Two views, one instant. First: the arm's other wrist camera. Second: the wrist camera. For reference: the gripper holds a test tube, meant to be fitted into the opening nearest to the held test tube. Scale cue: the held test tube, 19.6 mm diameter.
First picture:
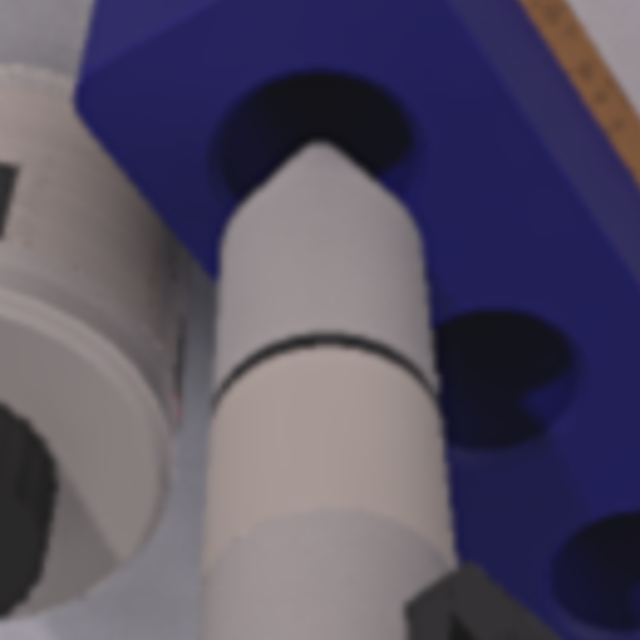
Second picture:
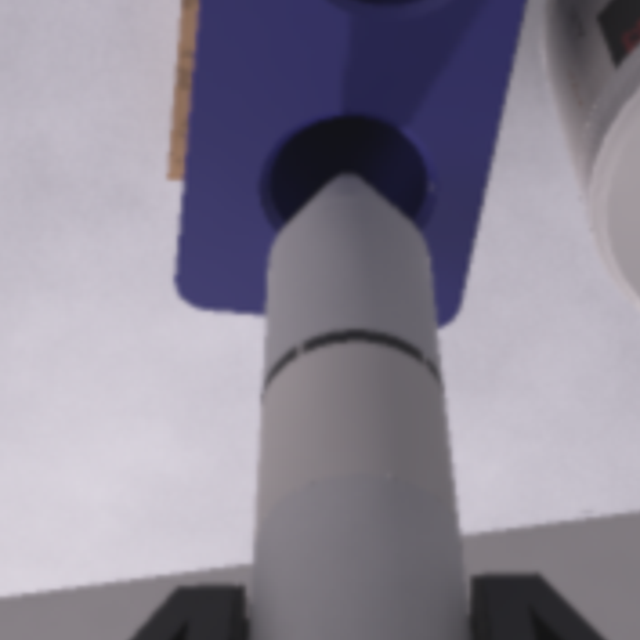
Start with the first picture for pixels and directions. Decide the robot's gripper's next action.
It's lined up and straight, so guide it straight in.
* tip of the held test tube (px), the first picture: (319, 163)
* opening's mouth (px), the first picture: (318, 164)
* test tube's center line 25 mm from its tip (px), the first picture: (322, 303)
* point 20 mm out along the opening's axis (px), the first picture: (320, 272)
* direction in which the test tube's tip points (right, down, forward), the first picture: [-0.05, -0.52, 0.85]
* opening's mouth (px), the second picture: (349, 189)
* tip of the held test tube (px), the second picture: (347, 190)
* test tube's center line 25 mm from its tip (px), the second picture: (350, 304)
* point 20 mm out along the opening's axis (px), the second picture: (351, 278)
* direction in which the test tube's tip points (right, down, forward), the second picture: [-0.05, -0.52, 0.85]
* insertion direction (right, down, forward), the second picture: [-0.05, -0.52, 0.85]
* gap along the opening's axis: 0 mm
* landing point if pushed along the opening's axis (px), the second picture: (347, 189)
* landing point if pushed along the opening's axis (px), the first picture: (319, 163)
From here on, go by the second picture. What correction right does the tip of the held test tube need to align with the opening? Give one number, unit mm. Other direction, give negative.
0
